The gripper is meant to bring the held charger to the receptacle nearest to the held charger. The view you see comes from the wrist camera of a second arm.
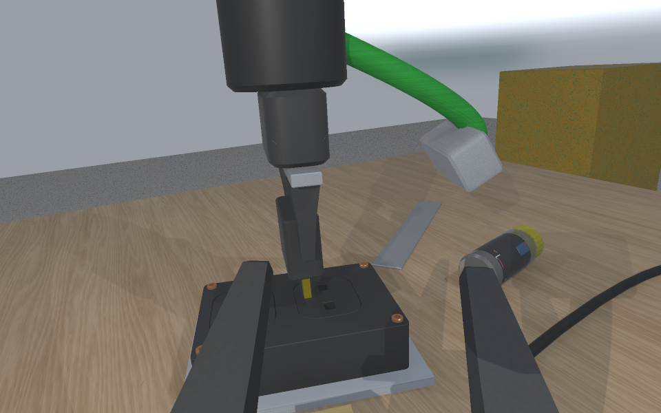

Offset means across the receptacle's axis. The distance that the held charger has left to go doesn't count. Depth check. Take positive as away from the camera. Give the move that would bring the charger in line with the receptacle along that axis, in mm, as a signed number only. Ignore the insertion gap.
-2.9

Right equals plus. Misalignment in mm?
-12.2 mm

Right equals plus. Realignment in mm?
12.2 mm
